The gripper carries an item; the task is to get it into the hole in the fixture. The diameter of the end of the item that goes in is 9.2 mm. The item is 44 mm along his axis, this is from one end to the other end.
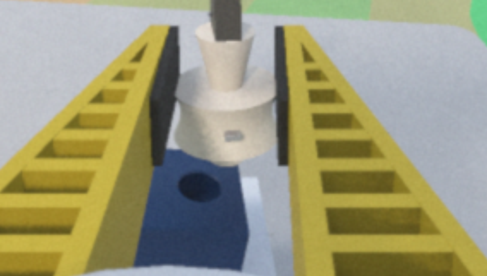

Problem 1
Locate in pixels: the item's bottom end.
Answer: (227, 156)
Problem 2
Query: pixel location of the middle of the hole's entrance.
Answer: (199, 185)
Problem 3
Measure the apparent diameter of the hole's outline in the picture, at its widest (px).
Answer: 43
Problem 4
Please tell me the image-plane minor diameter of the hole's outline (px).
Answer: 29
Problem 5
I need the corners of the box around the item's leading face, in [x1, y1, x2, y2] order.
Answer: [208, 147, 245, 166]
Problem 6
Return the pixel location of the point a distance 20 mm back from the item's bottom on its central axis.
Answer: (226, 80)
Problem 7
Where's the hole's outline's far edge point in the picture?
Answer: (202, 172)
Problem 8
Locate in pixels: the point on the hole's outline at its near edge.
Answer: (196, 200)
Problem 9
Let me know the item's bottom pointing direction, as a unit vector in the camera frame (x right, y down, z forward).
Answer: [0.00, 0.96, 0.28]
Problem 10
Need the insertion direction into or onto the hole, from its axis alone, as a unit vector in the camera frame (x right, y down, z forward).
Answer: [-0.17, 0.91, 0.39]
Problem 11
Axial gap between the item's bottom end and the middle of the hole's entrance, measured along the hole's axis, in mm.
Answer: 9.7 mm
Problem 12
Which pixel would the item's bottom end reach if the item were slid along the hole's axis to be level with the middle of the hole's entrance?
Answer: (221, 188)
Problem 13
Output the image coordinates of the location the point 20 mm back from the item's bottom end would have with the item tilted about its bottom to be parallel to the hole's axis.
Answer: (240, 86)
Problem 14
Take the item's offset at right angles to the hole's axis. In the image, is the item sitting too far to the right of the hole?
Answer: Yes
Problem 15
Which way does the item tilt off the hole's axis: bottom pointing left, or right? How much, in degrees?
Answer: 10 deg right
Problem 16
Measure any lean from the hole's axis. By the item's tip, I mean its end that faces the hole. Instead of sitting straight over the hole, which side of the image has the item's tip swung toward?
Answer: Right
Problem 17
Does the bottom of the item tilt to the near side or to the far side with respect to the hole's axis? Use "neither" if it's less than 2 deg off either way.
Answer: near side
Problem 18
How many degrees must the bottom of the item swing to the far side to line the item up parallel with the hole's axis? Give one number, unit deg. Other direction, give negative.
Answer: 6
